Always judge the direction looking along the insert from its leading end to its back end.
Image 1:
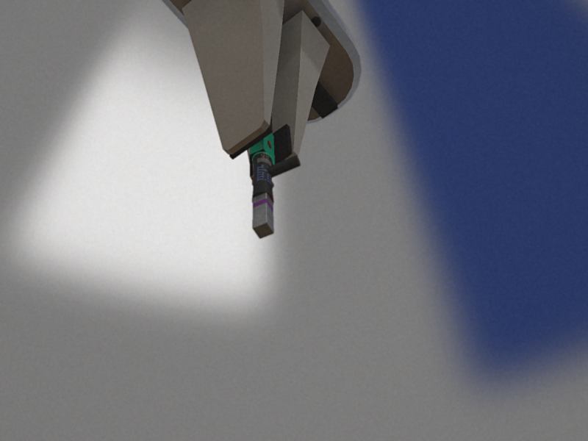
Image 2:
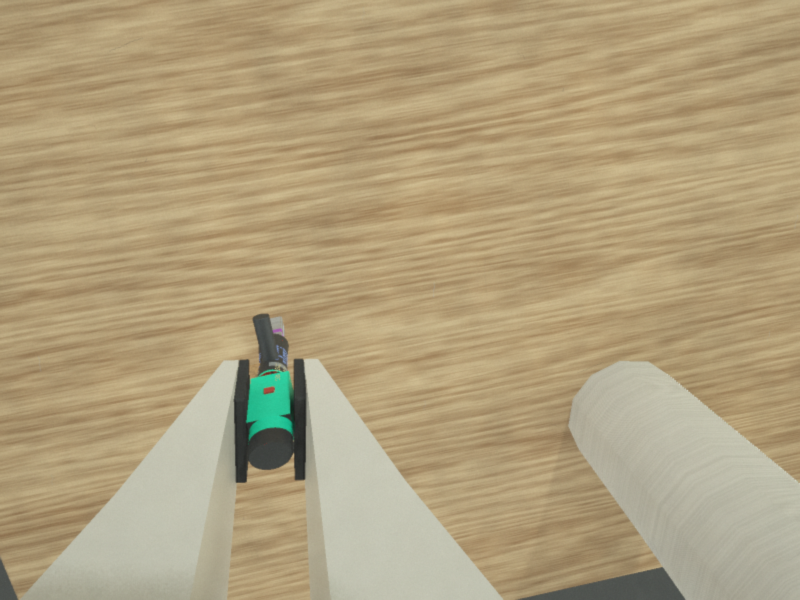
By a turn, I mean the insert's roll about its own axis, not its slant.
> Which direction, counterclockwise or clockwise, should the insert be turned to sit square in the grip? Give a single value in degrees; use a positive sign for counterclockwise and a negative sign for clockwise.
12

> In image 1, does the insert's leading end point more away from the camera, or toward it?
Toward
